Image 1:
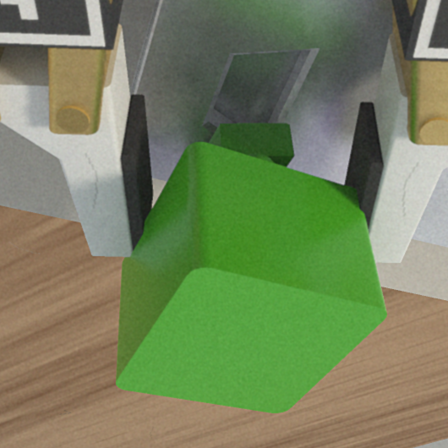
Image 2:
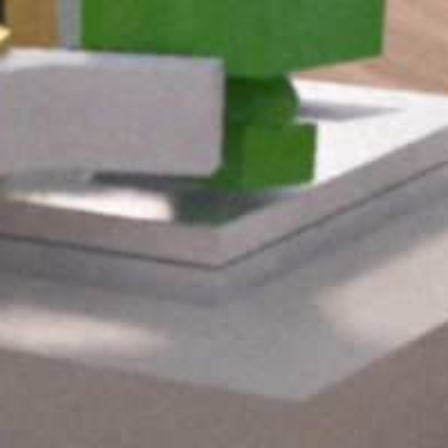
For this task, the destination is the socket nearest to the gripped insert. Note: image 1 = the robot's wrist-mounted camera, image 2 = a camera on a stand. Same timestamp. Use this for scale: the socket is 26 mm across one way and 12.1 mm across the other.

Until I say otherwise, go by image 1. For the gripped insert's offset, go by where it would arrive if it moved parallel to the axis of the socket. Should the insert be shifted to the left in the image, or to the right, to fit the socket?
It should be shifted to the right.
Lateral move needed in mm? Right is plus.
4.0 mm
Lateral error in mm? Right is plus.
-4.0 mm
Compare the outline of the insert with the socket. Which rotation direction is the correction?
Counterclockwise
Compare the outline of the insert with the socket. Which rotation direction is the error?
Clockwise
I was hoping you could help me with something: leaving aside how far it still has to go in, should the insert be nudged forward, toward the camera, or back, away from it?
forward
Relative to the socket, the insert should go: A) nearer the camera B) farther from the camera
A
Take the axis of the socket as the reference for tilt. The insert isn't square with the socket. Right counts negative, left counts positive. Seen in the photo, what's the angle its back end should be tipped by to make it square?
3.7°
